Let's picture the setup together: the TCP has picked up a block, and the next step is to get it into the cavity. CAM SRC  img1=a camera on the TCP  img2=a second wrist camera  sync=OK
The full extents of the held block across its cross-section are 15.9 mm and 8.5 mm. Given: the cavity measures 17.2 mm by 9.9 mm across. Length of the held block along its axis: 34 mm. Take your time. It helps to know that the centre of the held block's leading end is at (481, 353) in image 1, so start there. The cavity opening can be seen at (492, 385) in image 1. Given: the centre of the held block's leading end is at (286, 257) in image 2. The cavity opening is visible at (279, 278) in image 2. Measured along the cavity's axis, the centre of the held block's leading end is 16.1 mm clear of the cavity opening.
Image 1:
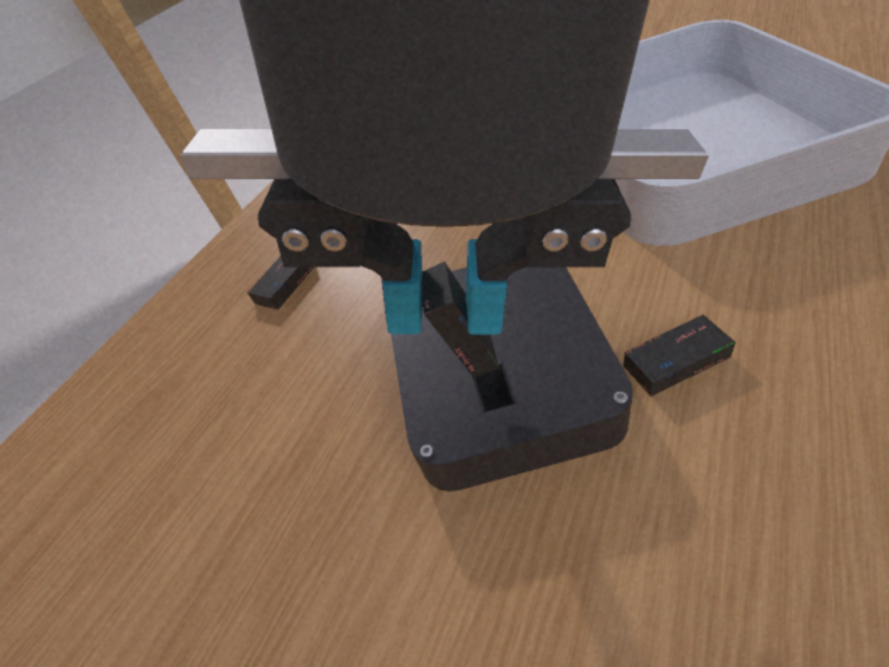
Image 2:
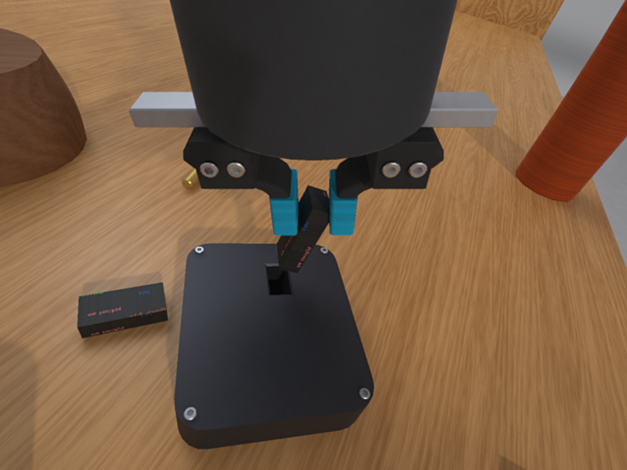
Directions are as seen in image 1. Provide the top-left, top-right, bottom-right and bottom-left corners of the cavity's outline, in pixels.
(472, 370), (500, 362), (514, 402), (484, 410)
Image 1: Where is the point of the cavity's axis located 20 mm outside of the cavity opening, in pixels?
(484, 348)
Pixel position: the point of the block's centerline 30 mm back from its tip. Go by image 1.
(440, 294)
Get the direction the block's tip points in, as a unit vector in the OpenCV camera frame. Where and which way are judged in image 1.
[0.43, 0.55, 0.71]
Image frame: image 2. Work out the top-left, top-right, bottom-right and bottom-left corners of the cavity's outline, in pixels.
(266, 265), (286, 264), (291, 293), (270, 293)
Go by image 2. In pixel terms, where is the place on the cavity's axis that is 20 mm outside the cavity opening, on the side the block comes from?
(285, 249)
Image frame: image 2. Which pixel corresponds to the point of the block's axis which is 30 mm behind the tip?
(316, 206)
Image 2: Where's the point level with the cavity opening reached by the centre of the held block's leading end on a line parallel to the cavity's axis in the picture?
(281, 281)
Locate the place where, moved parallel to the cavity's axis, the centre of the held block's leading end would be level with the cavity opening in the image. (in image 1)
(488, 383)
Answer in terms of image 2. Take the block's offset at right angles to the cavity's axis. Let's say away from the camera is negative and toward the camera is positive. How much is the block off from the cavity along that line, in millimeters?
+1.2 mm
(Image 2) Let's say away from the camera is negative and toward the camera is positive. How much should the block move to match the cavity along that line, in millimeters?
-1.2 mm
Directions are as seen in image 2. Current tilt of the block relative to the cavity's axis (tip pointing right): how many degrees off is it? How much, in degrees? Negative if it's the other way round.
-13
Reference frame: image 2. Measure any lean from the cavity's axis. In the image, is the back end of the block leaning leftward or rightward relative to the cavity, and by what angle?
Rightward, 13°
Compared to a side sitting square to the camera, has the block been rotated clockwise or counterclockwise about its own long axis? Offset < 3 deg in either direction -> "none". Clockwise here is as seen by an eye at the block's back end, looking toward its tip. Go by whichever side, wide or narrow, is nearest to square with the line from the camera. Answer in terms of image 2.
Counterclockwise
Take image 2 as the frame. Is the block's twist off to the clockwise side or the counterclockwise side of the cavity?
clockwise
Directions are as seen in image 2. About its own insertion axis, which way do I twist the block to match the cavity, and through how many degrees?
Counterclockwise, through 4 degrees.
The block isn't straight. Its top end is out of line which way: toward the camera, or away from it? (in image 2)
away
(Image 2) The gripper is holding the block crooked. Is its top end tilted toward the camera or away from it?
away
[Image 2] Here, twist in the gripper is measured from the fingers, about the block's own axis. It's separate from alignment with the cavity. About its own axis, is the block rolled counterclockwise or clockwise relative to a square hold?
Counterclockwise
